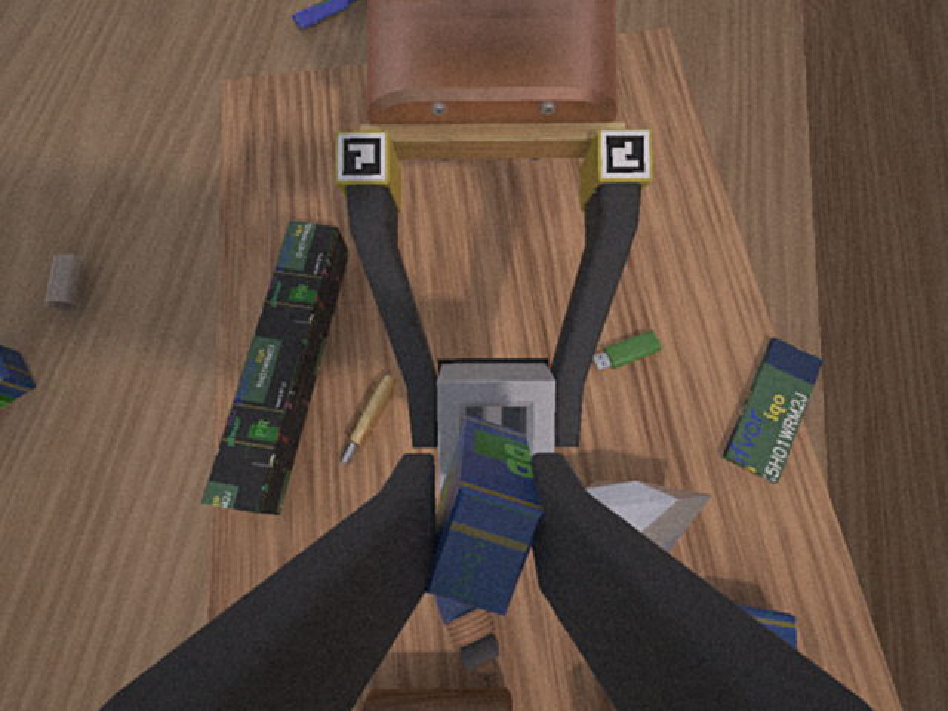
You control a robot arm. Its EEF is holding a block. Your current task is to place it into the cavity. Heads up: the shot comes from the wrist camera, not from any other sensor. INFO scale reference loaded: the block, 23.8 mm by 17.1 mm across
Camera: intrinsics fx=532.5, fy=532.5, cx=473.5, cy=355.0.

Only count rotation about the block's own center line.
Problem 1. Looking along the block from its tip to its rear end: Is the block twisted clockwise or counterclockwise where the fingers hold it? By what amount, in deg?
19° counterclockwise

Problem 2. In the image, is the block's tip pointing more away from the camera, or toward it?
Away

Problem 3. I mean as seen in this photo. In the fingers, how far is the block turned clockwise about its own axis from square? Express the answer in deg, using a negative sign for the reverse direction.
19

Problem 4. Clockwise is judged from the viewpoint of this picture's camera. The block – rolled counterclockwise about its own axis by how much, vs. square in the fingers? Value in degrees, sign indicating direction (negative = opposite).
-19

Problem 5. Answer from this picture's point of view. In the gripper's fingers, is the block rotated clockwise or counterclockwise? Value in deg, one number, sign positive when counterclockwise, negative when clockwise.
-19
